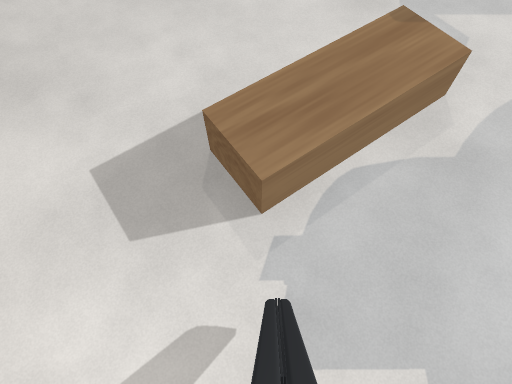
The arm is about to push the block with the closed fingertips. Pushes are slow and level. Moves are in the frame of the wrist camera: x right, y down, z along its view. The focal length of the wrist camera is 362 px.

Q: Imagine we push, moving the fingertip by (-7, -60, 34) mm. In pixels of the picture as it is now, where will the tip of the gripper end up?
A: (254, 125)

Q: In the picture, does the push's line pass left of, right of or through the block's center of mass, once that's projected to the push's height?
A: Left of it

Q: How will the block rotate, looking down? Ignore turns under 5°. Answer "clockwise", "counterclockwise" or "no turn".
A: clockwise

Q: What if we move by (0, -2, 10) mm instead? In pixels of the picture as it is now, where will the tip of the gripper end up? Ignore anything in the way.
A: (275, 289)

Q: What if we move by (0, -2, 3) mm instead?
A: (276, 295)

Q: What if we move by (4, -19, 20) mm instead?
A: (284, 233)
